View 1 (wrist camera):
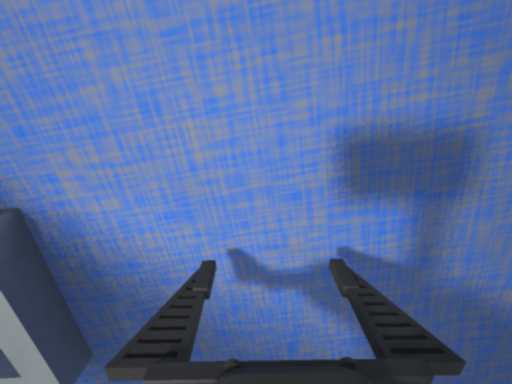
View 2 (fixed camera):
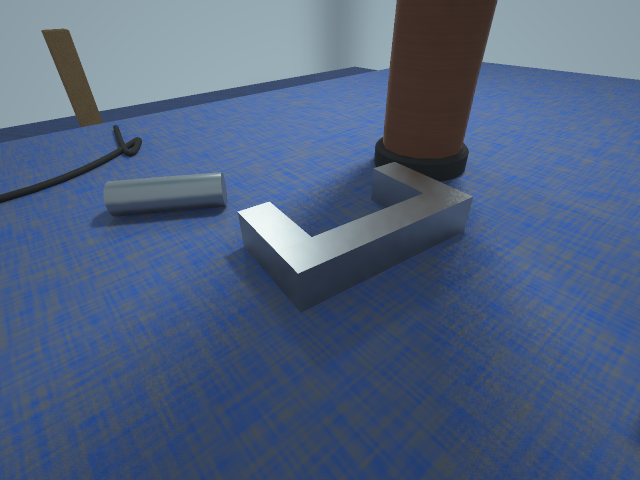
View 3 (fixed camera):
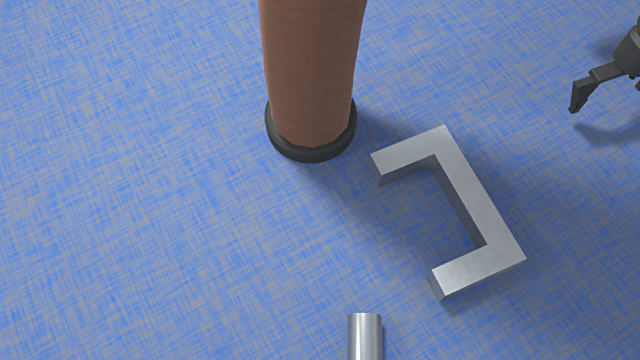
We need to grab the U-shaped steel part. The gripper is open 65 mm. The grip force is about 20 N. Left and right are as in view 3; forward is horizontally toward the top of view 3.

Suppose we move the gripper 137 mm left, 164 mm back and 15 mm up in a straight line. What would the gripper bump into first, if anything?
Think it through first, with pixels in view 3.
Path of the gripper's tip: (606, 98) to (488, 263)
Height above the table: 23 mm to 39 mm
Nothing is in the way.
Answer: Nothing
